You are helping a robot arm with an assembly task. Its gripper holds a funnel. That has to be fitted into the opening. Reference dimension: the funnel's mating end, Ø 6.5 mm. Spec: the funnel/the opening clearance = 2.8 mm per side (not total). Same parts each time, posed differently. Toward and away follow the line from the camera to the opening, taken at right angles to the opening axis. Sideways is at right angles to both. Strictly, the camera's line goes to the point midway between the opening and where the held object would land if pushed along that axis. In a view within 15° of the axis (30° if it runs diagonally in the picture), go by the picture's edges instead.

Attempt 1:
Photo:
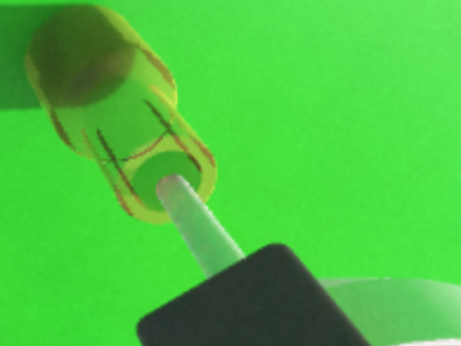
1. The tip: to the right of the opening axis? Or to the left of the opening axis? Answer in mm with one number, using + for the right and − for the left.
0.0
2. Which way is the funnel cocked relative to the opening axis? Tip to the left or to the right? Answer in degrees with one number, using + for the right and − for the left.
0.0
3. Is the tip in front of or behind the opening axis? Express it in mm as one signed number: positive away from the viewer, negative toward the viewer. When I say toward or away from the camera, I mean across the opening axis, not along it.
0.0
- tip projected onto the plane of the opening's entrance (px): [166, 181]
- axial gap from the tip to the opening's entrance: 2.2 mm

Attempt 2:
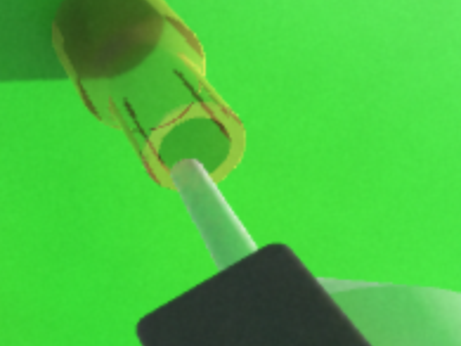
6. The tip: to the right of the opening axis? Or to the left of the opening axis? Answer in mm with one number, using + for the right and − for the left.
-3.2
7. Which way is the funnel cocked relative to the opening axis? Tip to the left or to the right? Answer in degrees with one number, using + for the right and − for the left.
1.8
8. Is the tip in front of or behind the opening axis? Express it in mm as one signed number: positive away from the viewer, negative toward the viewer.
0.1
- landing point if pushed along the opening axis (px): [178, 159]
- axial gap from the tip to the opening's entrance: 4.3 mm

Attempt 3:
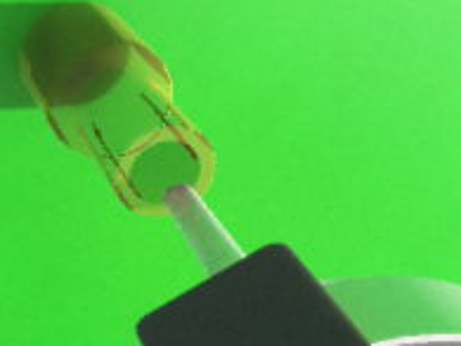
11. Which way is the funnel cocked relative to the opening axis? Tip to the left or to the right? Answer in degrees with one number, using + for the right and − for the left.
1.5
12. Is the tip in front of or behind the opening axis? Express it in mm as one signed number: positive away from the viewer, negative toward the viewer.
4.9
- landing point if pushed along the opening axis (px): [176, 194]
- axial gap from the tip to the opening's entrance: 1.0 mm

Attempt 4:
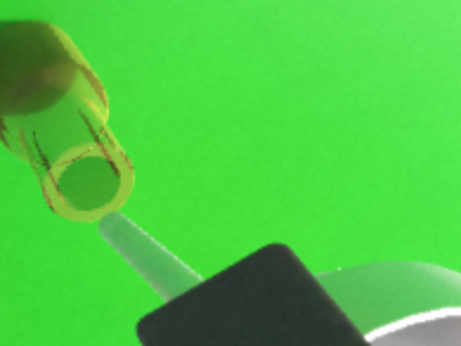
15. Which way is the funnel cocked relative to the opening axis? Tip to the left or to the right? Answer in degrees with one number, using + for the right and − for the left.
-11.4
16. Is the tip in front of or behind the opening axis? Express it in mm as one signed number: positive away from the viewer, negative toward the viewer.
-1.9
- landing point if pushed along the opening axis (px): [85, 175]
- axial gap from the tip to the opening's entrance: 18.0 mm
